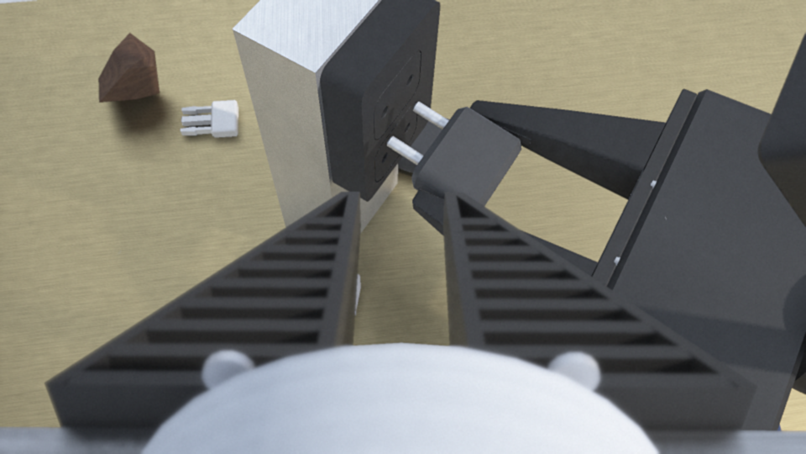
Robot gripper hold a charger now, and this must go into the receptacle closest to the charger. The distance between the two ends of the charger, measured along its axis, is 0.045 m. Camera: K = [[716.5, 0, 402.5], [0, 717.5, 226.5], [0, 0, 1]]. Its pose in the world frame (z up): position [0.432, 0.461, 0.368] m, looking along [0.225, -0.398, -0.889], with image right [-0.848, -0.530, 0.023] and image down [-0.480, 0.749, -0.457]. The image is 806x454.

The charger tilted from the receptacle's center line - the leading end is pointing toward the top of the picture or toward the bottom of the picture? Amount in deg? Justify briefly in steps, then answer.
Leading end at [402, 122]
30 mm back along its center line: [466, 163]
If it were straight, that would be at [468, 157]
The difference has a component of 6.3 px toward the bottom of the picture
At about 2.6 px/mm, that's 6.3 / 2.6 = 2.4 mm
Its tail end leans asin(2.4 / 30) = 5° that way, so its leading end points toward the top of the picture
So: 5 deg up

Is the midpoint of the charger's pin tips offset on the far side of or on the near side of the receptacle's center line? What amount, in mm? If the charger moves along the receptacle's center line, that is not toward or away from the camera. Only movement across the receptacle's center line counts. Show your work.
Leading end at [402, 122], receptacle at [397, 95]
Gap along the axis ≈ 9.3 mm
Pushed straight in, it lands at [382, 112]
Its miss has a component of 6.2 px to the near side
Scale that way ≈ 0.79 px/mm
Offset = 6.2 / 0.79 = 7.8 mm
So: 7.8 mm to the near side

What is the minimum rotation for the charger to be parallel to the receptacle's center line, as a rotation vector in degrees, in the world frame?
[0, 8, 0]

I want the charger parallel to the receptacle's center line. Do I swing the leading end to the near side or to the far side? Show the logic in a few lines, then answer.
Leading end at [402, 122]
30 mm back along its center line: [466, 163]
If it were straight, that would be at [468, 157]
The difference has a component of 1.8 px to the far side
At about 0.5 px/mm, that's 1.8 / 0.5 = 3.6 mm
Its tail end leans asin(3.6 / 30) = 7° that way, so its leading end points to the near side
So: far side

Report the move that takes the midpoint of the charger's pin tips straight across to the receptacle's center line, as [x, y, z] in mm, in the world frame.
[0.0, -11.5, -2.0]

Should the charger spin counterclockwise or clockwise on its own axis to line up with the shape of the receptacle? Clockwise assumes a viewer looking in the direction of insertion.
clockwise

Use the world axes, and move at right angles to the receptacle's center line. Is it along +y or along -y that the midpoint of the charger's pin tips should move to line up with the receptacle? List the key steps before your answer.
Move toward the bottom of the picture ≈ -8.6 mm, along [0.00, 0.84, -0.54]
Move to the far side ≈ 7.9 mm, along [0.00, -0.54, -0.84]
y: -8.6 × 0.84 + 7.9 × -0.54 = -11.5 mm
So: -y

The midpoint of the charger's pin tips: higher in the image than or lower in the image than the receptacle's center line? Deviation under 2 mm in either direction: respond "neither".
lower

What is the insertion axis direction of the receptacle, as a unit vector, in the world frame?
[1.00, 0.00, 0.00]

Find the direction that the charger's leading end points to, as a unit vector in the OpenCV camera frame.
[-0.83, -0.54, 0.09]
